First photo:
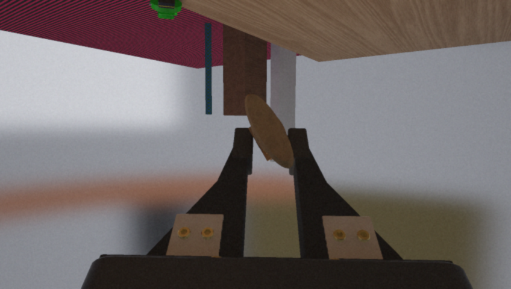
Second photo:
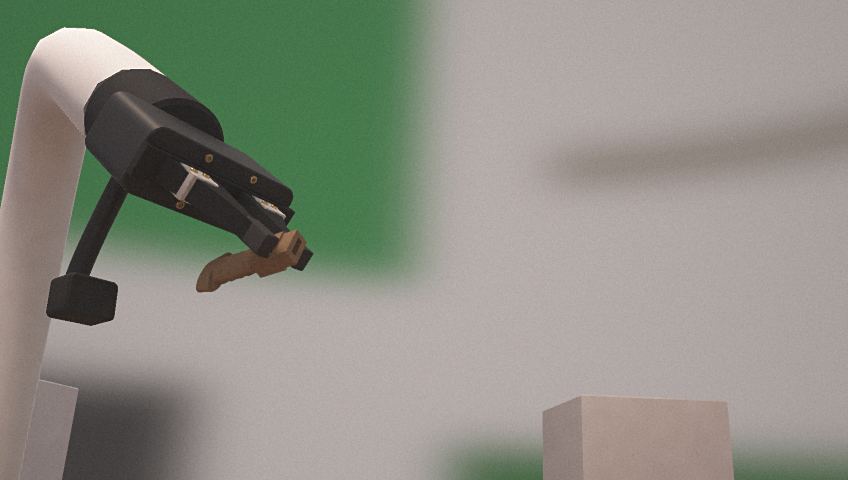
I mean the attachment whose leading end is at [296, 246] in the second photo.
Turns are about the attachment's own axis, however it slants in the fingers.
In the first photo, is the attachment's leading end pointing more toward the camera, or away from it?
Away
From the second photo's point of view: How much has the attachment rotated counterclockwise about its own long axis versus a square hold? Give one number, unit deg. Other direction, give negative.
-30
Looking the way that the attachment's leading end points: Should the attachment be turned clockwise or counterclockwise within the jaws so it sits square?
Clockwise
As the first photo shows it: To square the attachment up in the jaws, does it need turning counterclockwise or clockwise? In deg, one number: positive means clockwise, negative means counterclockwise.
30
